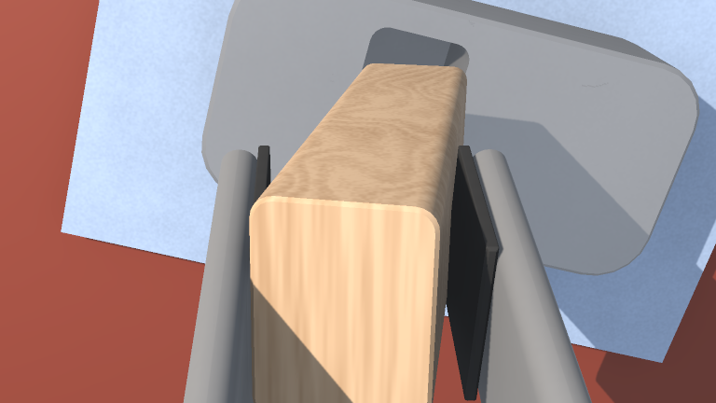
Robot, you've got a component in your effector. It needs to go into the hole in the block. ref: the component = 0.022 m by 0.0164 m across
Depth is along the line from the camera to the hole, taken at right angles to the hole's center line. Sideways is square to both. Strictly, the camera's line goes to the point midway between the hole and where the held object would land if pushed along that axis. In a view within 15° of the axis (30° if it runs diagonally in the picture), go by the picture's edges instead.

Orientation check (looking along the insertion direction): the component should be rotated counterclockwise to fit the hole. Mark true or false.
False
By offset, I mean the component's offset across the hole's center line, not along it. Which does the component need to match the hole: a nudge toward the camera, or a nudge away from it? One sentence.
It needs a nudge away from the camera.
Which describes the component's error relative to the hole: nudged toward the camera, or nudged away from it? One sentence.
It's nudged toward the camera.
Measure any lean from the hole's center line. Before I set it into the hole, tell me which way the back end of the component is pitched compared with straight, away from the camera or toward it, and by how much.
Toward the camera by 8°
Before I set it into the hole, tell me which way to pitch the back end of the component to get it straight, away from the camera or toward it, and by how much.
Away from the camera by 8°
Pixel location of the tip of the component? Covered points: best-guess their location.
(411, 133)
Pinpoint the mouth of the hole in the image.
(405, 99)
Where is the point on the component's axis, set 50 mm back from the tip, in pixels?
(365, 255)
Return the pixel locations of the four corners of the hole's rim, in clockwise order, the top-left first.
(374, 23), (473, 48), (435, 169), (340, 147)
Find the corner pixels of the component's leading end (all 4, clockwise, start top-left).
(361, 62), (467, 66), (460, 202), (358, 194)
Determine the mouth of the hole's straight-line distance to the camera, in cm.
15.6 cm
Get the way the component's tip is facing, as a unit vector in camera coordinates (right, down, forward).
[0.21, -0.27, 0.94]
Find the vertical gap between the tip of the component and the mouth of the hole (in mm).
20.0 mm
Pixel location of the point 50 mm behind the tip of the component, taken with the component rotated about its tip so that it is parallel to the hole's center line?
(469, 286)
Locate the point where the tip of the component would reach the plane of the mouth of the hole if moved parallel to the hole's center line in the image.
(398, 98)
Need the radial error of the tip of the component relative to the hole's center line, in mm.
1.4 mm
